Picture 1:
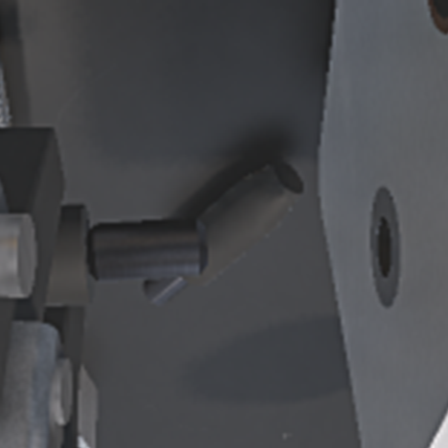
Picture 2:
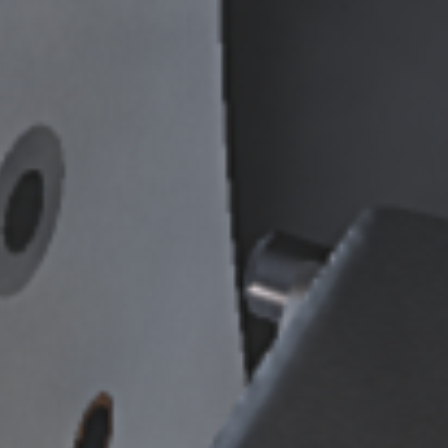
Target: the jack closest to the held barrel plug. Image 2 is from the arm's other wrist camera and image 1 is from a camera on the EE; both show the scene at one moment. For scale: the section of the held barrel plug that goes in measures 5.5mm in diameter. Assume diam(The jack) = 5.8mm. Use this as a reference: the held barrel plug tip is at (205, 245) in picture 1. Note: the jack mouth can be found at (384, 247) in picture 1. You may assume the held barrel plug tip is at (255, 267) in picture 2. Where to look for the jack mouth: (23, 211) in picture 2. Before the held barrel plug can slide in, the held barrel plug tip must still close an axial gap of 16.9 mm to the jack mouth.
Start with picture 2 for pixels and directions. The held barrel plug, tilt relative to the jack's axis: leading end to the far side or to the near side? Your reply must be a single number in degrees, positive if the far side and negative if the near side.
1.9
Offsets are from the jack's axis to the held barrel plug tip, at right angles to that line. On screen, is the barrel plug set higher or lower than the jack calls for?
higher
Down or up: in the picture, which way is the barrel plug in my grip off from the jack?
up
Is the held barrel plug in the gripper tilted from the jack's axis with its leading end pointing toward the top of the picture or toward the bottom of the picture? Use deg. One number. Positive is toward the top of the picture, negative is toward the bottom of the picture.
3.1
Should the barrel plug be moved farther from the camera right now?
No
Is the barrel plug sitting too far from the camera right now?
Yes
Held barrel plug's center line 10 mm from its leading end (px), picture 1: (98, 252)
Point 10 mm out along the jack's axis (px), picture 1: (280, 251)
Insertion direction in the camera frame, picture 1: [1.00, -0.03, 0.03]
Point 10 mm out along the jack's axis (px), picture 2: (153, 251)
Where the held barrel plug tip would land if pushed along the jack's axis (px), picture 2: (30, 200)
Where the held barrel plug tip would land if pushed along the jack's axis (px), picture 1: (382, 238)
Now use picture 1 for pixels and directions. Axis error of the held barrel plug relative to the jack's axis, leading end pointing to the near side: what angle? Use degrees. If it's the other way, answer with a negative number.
-2.5
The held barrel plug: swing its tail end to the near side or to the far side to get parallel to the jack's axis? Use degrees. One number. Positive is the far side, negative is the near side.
2.5
